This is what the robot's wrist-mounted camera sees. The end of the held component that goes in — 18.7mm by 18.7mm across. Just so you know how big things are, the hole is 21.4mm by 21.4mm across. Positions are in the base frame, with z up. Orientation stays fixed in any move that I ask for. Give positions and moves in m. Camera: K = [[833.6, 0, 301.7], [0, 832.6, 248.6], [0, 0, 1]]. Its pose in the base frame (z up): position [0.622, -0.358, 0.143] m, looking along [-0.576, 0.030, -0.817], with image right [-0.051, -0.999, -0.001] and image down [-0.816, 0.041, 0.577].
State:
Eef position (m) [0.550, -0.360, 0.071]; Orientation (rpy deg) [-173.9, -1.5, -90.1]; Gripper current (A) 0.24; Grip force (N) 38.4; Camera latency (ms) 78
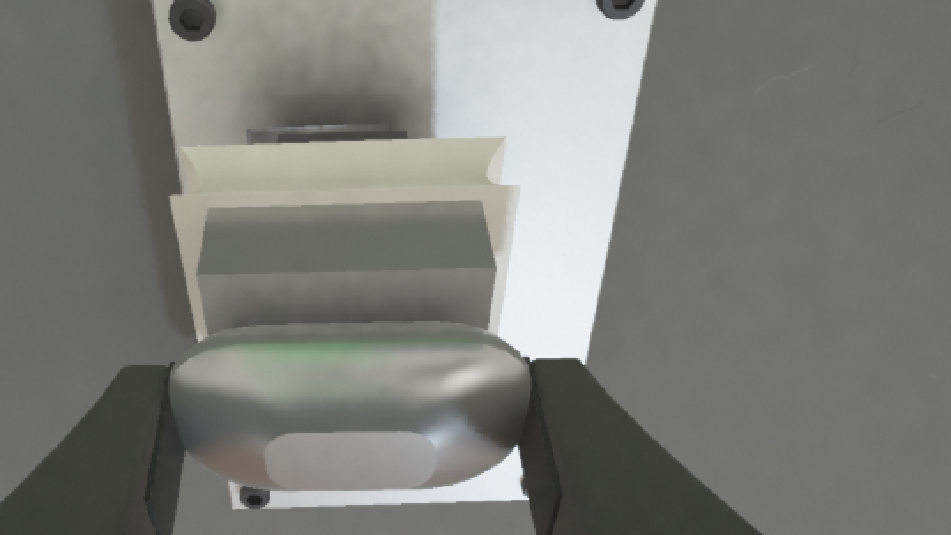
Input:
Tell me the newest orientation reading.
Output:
[-173.9, -1.5, -90.1]
